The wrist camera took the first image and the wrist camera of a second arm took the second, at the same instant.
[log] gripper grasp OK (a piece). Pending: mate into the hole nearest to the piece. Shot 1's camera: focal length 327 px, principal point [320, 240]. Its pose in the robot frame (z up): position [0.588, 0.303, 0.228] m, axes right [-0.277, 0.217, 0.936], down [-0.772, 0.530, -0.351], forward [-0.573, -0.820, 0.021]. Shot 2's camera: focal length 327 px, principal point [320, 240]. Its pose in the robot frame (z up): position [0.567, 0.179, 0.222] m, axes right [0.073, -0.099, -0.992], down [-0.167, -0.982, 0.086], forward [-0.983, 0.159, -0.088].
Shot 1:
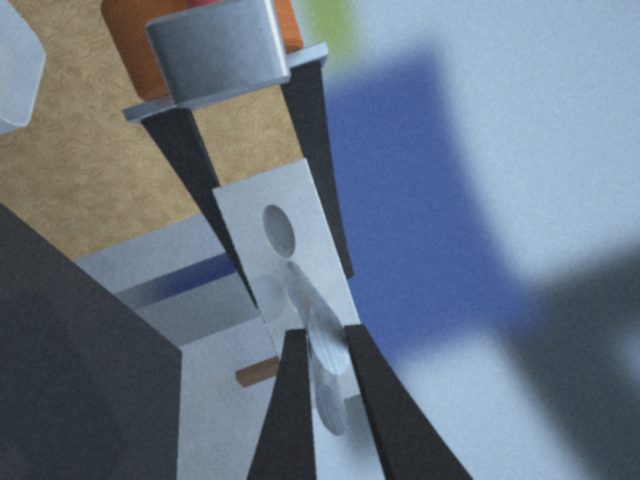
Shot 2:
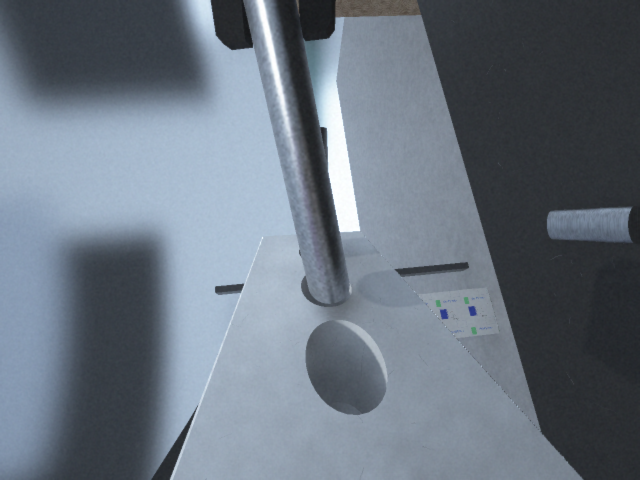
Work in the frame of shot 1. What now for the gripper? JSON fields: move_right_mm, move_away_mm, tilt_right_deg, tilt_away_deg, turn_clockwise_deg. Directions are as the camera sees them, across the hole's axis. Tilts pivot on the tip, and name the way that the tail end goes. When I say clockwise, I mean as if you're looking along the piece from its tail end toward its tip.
{"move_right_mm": 2.4, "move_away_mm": 7.0, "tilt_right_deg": -8, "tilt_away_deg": 3, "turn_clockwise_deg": 0}

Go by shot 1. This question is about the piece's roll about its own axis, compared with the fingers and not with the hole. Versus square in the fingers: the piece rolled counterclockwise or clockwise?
counterclockwise
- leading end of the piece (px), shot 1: [296, 283]
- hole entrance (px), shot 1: [301, 294]
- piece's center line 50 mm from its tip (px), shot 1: [318, 320]
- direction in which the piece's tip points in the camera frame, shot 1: [-0.21, -0.12, 0.97]
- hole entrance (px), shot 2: [325, 285]
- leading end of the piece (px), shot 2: [328, 282]
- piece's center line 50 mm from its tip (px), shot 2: [284, 71]
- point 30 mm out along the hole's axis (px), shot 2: [321, 176]
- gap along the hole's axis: 3.7 mm
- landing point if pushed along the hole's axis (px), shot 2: [328, 295]
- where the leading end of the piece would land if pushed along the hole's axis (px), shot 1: [296, 281]

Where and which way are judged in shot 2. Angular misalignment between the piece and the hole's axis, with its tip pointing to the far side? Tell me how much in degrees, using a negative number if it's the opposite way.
1
